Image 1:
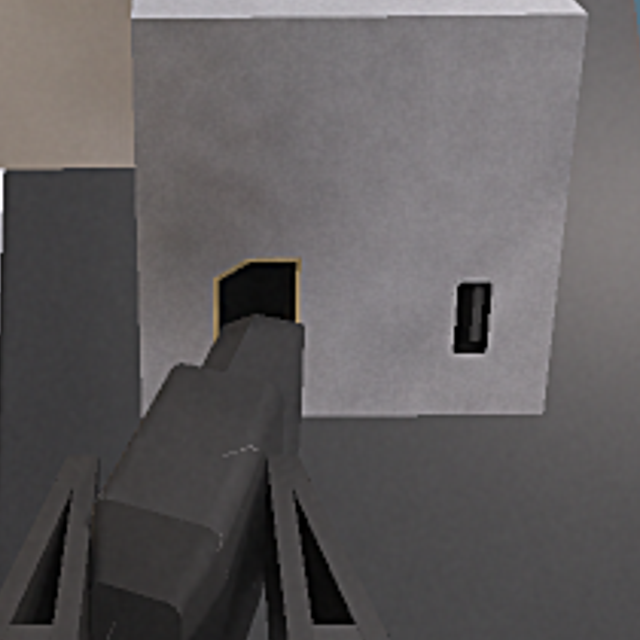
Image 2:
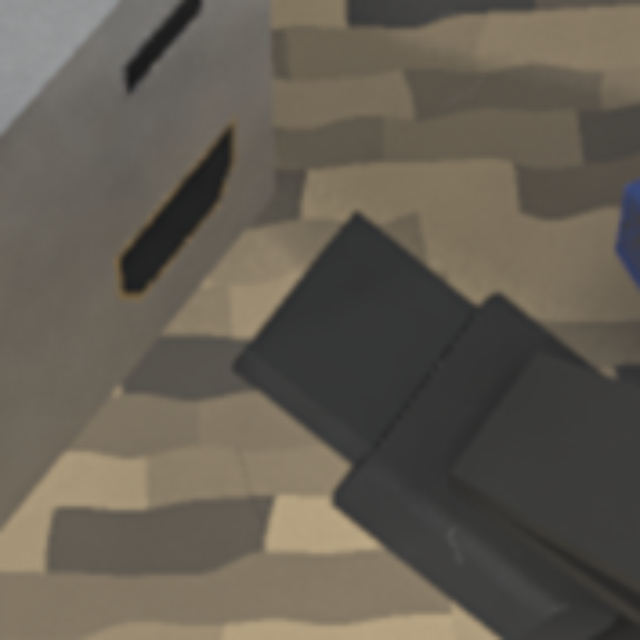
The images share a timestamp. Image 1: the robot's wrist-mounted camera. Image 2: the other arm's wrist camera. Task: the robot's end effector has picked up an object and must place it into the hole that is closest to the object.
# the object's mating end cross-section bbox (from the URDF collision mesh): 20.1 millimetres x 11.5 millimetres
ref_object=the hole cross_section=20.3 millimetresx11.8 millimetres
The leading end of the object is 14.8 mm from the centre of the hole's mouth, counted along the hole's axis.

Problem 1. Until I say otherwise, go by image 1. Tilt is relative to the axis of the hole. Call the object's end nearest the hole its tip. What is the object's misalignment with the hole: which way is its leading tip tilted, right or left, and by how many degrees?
Right, 20 degrees
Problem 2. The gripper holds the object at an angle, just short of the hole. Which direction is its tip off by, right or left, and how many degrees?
Right, 20 degrees
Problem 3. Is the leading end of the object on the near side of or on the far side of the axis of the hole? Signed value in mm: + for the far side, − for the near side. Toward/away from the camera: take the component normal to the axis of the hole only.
-1.3
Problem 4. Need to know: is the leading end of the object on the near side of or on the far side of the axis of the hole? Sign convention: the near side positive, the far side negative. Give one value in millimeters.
1.3
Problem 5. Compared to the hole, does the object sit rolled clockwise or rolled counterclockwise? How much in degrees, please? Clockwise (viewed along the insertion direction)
Clockwise, 1 deg
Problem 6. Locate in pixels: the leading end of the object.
(262,376)
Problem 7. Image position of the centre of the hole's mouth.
(256,320)
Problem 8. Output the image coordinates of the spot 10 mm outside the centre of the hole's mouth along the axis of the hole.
(260,362)
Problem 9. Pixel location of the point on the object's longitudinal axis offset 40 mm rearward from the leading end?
(159,606)
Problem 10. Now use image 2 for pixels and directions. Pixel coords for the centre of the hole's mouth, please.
(178,219)
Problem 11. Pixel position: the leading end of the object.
(286,295)
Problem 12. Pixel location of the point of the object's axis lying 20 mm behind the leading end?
(436,414)
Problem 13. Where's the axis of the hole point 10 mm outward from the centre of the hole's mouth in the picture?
(255,264)
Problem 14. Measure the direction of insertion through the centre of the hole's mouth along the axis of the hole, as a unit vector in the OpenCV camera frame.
[-0.84, -0.47, 0.29]
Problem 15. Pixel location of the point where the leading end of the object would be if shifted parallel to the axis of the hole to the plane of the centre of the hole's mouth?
(171,228)
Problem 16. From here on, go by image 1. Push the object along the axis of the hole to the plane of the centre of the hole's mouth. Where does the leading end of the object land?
(255,313)
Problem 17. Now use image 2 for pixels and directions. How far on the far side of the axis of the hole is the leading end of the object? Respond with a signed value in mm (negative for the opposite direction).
-0.5
